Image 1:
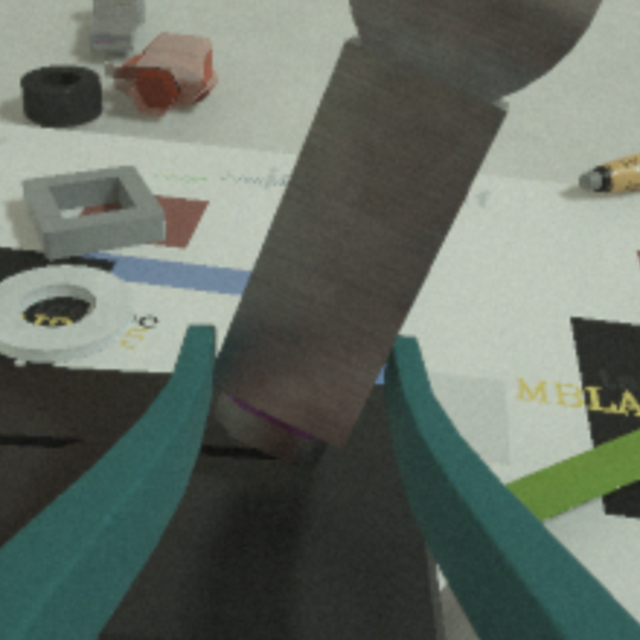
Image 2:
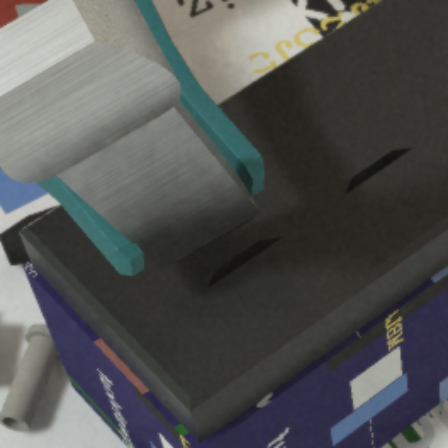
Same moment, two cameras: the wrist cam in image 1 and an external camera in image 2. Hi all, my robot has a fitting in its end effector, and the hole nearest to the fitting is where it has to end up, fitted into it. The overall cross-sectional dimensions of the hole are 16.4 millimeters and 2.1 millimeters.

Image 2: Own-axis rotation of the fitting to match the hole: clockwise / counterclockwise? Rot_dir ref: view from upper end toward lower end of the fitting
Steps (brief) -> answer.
Across its lower end, its midline runs from (178, 256) to (249, 215)
Matched to the hole, that would run from (183, 264) to (243, 207)
So it's rolled about 14° clockwise
So: counterclockwise
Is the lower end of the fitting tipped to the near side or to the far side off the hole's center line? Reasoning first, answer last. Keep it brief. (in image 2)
Lower end at (213, 236)
50 mm back along its center line: (108, 125)
If it were straight, that would be at (163, 23)
The difference has a component of 74.0 px to the near side
At about 5.27 px/mm, that's 74.0 / 5.27 = 14.0 mm
Its upper end leans asin(14.0 / 50) = 16° that way, so its lower end points to the far side
So: far side
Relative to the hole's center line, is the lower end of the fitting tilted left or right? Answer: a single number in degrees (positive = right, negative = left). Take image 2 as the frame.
12
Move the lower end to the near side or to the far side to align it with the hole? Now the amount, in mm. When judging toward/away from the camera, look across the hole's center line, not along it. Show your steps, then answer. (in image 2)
Image 2: lower end at (213, 236), hole at (241, 258)
Image 1: lower end at (261, 447), hole at (245, 452)
Let g be the gap along the axis, d the offset away from image 2's camera, and s the offset to the right in image 2
s ≈ -3.8 mm
In image 2 it looks 4.6 mm out along the axis: 0.61 g + 0.8 d + 0.01 s = 4.6
In image 1 it looks 0.8 mm out along the axis: 0.73 g - 0.59 d + 0.35 s = 0.8
Solving: g = 4.7 mm, d = 2.2 mm
So: near side, 2.2 mm
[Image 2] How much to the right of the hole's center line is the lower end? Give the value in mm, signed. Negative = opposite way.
-3.8
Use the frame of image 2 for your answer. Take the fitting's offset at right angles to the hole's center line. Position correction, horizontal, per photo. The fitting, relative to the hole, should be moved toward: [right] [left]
Right
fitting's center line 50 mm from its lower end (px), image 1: (419, 94)
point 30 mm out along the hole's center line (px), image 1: (250, 268)
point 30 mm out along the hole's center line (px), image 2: (216, 144)
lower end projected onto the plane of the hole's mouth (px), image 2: (217, 252)
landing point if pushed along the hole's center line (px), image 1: (260, 473)
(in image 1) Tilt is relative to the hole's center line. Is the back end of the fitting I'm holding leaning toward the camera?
No.
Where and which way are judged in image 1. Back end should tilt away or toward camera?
toward
